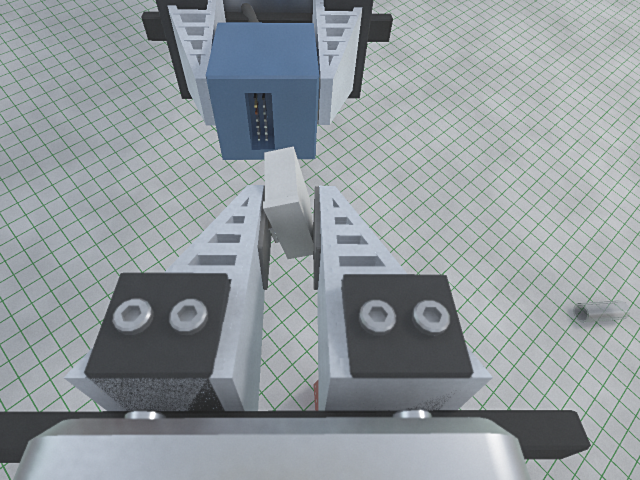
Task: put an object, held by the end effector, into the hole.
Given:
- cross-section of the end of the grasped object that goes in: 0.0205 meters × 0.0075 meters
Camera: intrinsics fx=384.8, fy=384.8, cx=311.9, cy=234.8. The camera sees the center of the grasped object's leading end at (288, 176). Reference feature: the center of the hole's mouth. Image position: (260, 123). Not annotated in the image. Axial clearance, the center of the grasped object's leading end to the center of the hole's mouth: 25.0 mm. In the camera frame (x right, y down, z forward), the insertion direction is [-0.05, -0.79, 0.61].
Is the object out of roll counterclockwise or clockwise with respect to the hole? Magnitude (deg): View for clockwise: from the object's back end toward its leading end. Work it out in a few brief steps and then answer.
Across its leading end, its midline runs from (275, 179) to (302, 174)
Matched to the hole, that would run from (274, 177) to (302, 176)
So it's rolled about 13° counterclockwise
So: counterclockwise, 13°
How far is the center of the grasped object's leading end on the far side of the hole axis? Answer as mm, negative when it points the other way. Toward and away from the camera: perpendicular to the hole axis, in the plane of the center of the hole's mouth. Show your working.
Leading end at (288, 176), hole at (260, 123)
Gap along the axis ≈ 25.0 mm
Pushed straight in, it lands at (288, 120)
Its miss has a component of 4.2 px to the near side
Scale that way ≈ 2.72 px/mm
Offset = 4.2 / 2.72 = 1.5 mm
So: -1.5
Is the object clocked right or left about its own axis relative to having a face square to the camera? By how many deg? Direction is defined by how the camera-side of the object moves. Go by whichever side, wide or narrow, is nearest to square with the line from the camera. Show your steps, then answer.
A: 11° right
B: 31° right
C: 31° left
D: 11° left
Across its leading end, its midline runs from (275, 179) to (302, 174)
Square to the camera, that would run from (274, 177) to (302, 176)
So it's rolled about 11° left
So: D
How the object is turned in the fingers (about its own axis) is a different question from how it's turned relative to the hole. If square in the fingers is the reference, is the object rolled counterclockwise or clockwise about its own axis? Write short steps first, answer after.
Across its leading end, its midline runs from (275, 179) to (302, 174)
Square in the fingers, that would run from (274, 177) to (302, 176)
So it's rolled about 13° counterclockwise
So: counterclockwise
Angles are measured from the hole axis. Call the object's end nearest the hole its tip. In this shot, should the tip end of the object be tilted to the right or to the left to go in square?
It should be tilted to the right.
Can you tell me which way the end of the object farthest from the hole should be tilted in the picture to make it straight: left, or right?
Left
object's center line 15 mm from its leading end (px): (291, 220)
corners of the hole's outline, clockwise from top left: (244, 93), (271, 93), (275, 149), (251, 149)
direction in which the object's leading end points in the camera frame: [-0.08, -0.81, 0.58]
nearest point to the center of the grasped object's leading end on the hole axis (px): (257, 179)
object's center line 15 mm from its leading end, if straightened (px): (289, 219)
